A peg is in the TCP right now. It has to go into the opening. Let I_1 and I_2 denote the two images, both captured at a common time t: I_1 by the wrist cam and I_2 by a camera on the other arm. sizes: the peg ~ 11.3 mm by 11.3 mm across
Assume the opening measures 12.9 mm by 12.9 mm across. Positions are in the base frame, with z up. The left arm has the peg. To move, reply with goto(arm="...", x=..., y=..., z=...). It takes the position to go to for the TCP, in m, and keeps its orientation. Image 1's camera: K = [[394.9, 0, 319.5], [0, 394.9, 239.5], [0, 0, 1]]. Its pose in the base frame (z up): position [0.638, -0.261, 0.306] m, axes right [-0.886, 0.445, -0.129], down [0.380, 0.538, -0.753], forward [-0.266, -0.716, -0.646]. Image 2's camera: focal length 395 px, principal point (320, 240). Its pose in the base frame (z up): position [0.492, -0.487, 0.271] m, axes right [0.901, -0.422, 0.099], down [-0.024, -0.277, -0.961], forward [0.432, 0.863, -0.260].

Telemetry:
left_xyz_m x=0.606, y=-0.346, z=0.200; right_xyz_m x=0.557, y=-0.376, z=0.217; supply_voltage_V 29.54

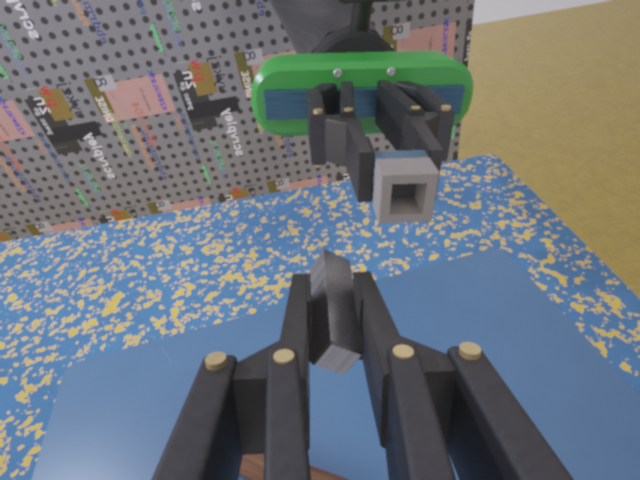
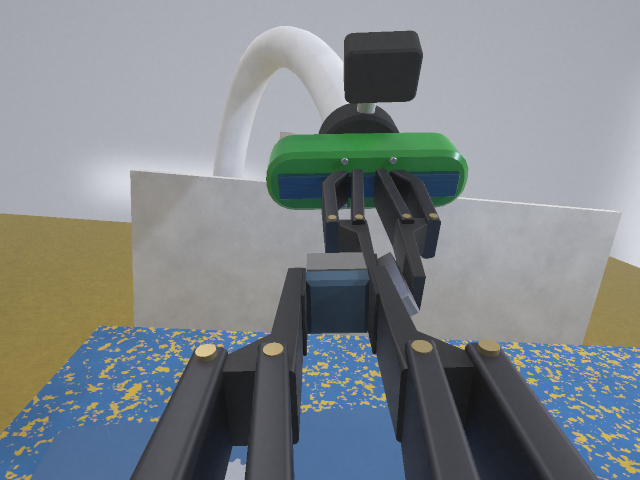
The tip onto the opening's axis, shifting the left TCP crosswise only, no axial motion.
goto(arm="left", x=0.576, y=-0.335, z=0.218)
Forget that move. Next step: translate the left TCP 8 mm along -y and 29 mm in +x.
goto(arm="left", x=0.635, y=-0.354, z=0.200)
